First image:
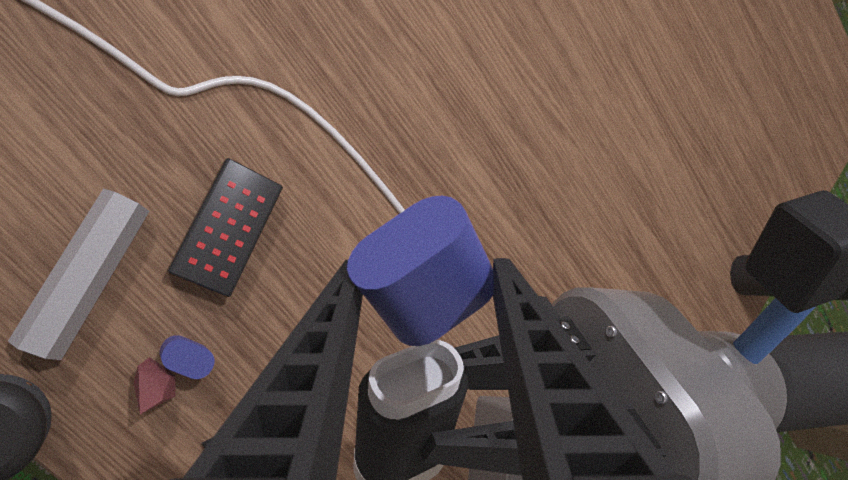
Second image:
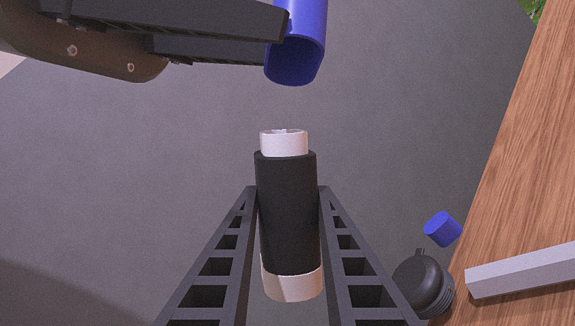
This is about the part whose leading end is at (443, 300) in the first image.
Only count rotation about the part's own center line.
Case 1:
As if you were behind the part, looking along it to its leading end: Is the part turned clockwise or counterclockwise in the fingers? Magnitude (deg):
Counterclockwise, 28°
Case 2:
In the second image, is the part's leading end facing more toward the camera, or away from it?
Toward
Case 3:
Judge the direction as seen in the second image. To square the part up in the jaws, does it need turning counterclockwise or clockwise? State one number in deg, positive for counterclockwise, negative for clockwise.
+28
